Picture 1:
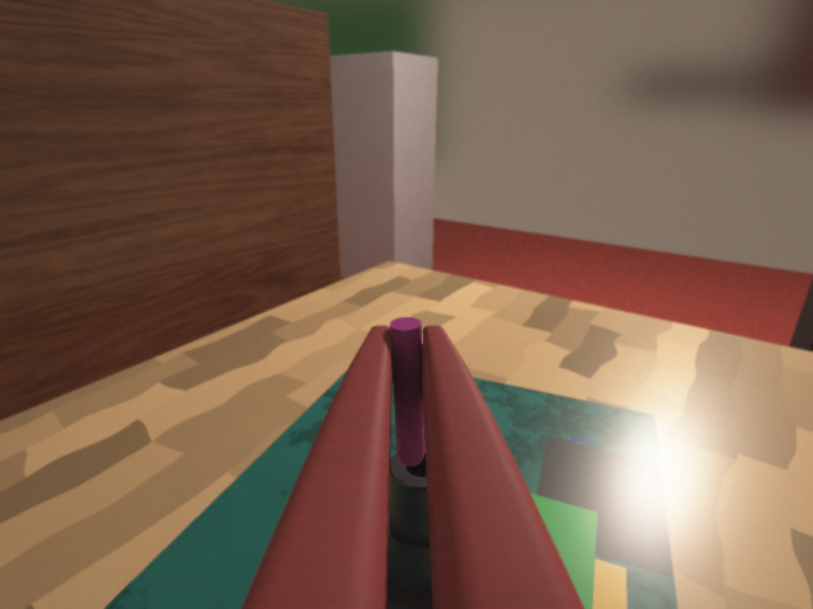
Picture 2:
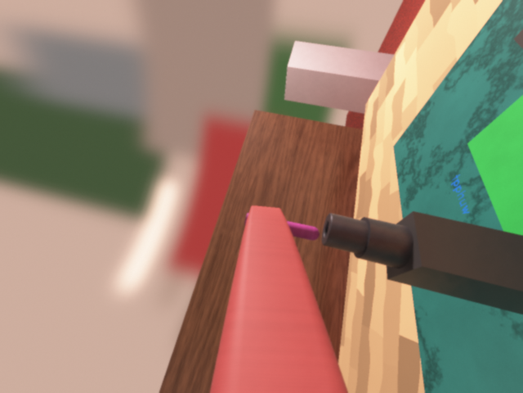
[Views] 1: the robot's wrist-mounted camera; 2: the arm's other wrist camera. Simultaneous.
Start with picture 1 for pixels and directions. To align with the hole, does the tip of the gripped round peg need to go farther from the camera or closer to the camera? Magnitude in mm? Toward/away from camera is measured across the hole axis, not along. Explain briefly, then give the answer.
Picture 1: tip at (411, 462), hole at (421, 464)
Picture 2: tip at (319, 234), hole at (326, 228)
Let g be the gap along the axis, d the offset away from picture 1's camera, and s the offset to the right in picture 1
s ≈ -2.6 mm
In picture 1 it looks 0.3 mm out along the axis: 0.76 g + 0.66 d + 0.01 s = 0.3
In picture 2 it looks 2.7 mm out along the axis: 0.98 g + 0.16 d - 0.14 s = 2.7
Solving: g = 2.8 mm, d = -2.8 mm
Final answer: farther, 2.8 mm

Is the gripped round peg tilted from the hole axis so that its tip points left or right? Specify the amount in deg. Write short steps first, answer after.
Tip at (411, 462)
30 mm back along its center line: (406, 356)
If it were straight, that would be at (412, 356)
The difference has a component of 5.2 px left
At about 4.44 px/mm, that's 5.2 / 4.44 = 1.2 mm
Its back end leans asin(1.2 / 30) = 2° that way, so its tip points right
Final answer: right, 2 degrees

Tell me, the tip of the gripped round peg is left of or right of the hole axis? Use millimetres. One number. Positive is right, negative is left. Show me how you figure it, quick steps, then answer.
Tip at (411, 462), hole at (421, 464)
Gap along the axis ≈ 2.8 mm
Pushed straight in, it lands at (410, 471)
Its miss has a component of 10.2 px left
Scale that way ≈ 3.94 px/mm
Offset = 10.2 / 3.94 = 2.6 mm
Final answer: -2.6

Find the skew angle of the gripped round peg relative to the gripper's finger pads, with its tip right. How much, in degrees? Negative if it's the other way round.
2
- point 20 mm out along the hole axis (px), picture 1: (422, 398)
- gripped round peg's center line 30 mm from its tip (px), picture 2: (261, 222)
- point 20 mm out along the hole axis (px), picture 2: (287, 219)
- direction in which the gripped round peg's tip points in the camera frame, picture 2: [0.97, 0.19, -0.14]
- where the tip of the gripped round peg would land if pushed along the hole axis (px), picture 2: (324, 236)
